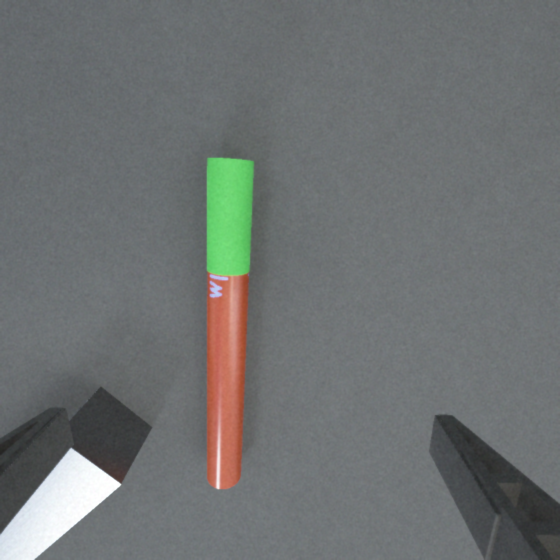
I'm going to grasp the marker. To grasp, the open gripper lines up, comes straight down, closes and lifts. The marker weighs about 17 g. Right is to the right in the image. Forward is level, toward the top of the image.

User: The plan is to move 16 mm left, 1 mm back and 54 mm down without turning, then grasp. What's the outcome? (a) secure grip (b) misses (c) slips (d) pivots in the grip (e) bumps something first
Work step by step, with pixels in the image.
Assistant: Open fingertips: (113, 336) and (337, 339)
Their height above the table: 7 mm
Way in: clear.
The fingers overlap it by 9 mm from their tips.
Width at the pads: 15 mm
Once gripped, the pads press on it head-on.
Weight: about 17 g
Center of mass: (227, 339), 0 mm horizontally from the middle of where it's gripped
The pads can hold that.
Answer: a
